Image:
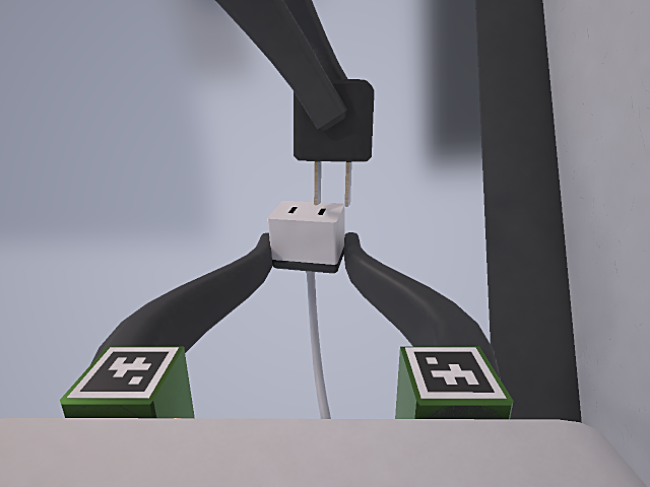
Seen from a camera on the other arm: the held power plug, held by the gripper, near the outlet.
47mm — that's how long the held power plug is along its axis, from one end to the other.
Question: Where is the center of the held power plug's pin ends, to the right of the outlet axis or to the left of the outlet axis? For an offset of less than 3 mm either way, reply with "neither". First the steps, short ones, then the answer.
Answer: Tip at (332, 205), outlet at (307, 210)
Gap along the axis ≈ 2.9 mm
Pushed straight in, it lands at (332, 211)
Its miss has a component of 25.3 px to the right
Scale that way ≈ 2.38 px/mm
Offset = 25.3 / 2.38 = 10.6 mm
Final answer: right
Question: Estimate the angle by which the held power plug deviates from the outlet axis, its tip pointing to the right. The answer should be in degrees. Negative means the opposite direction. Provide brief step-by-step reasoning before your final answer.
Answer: Tip at (332, 205)
30 mm back along its center line: (334, 130)
If it were straight, that would be at (330, 131)
The difference has a component of 4.1 px to the right
At about 2.58 px/mm, that's 4.1 / 2.58 = 1.6 mm
Its back end leans asin(1.6 / 30) = 3° that way, so its tip points to the left
Final answer: -3
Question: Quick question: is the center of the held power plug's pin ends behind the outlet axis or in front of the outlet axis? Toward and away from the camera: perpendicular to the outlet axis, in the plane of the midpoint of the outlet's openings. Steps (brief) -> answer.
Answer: Tip at (332, 205), outlet at (307, 210)
Gap along the axis ≈ 2.9 mm
Pushed straight in, it lands at (332, 211)
Its miss has a component of 1.9 px toward the viewer
Scale that way ≈ 0.9 px/mm
Offset = 1.9 / 0.9 = 2.1 mm
Final answer: in front
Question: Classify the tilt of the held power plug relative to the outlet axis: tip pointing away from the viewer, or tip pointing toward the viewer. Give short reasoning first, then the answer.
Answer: If it were straight, the held power plug would be seen about 69° from end-on
It's seen about 82° from end-on
Its back end leans 82 - 69 = 13° away from the viewer, so its tip points toward the viewer
Final answer: toward
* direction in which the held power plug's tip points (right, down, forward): [-0.01, 0.98, 0.22]
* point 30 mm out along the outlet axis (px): (303, 139)
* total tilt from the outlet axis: 14°
